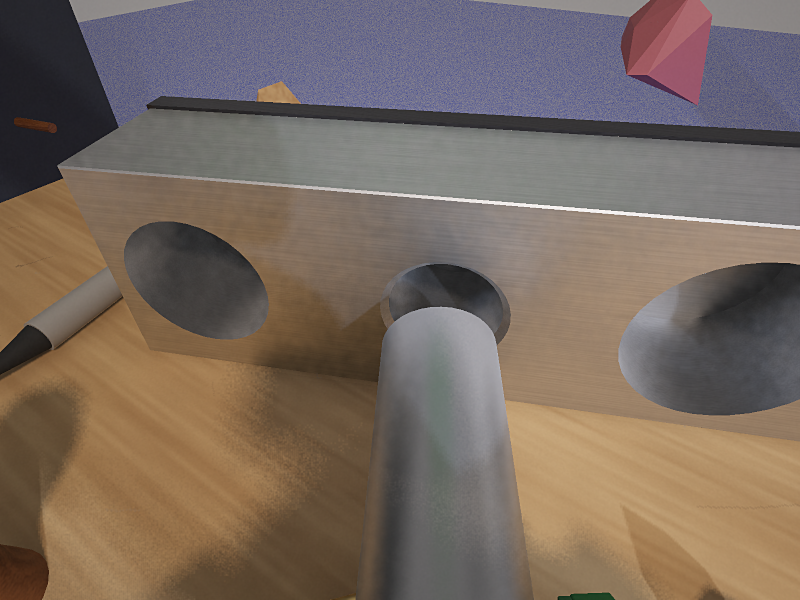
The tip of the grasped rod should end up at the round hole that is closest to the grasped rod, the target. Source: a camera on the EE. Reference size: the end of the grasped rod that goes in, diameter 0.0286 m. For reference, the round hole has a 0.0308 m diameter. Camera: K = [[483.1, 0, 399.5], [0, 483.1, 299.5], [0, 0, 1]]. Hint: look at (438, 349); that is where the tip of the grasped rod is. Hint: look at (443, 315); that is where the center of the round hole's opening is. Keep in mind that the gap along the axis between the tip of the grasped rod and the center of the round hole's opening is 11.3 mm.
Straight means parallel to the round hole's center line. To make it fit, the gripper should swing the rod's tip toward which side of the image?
Right
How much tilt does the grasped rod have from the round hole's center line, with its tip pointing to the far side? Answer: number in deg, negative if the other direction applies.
1.1
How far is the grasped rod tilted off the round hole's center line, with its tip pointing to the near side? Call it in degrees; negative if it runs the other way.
-1.1
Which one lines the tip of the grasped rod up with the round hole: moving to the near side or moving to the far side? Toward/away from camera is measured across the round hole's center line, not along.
near side
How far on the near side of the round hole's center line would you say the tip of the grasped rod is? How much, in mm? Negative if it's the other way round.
-1.5
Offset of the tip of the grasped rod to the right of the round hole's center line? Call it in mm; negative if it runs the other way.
0.2
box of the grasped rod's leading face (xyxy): [382, 307, 496, 386]
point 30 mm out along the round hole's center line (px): (428, 405)
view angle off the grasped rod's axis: 46.1 degrees
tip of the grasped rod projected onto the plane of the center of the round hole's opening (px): (443, 319)
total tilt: 7.9 degrees
